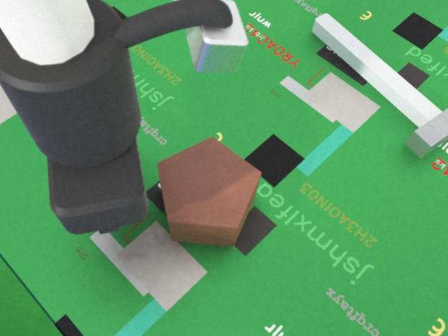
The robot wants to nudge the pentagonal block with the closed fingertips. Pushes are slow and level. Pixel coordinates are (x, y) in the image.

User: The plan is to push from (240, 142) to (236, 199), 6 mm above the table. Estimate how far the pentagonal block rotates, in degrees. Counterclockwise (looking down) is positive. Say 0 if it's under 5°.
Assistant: -33
